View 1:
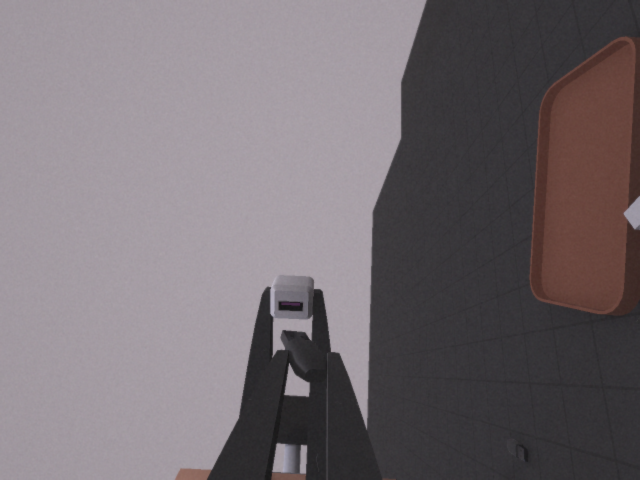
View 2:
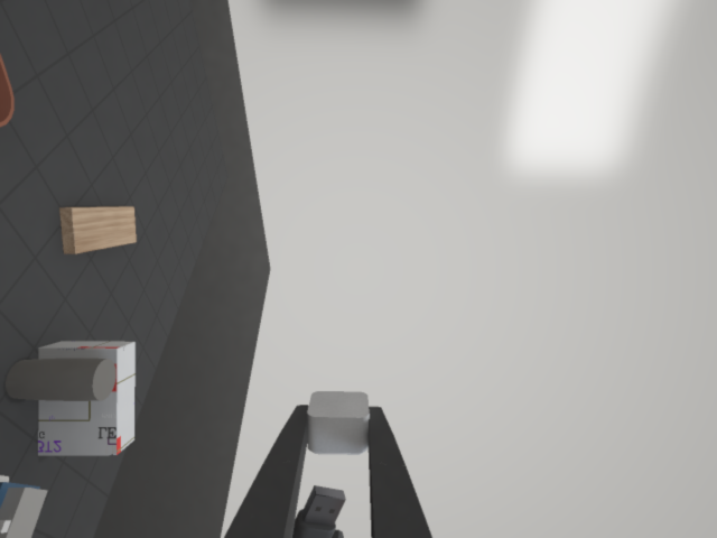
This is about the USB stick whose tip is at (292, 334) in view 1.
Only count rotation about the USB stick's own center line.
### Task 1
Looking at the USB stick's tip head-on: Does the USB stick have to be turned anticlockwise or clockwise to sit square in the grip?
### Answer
clockwise
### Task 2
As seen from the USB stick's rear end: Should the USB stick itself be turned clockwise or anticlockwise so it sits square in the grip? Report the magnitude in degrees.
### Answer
14° anticlockwise
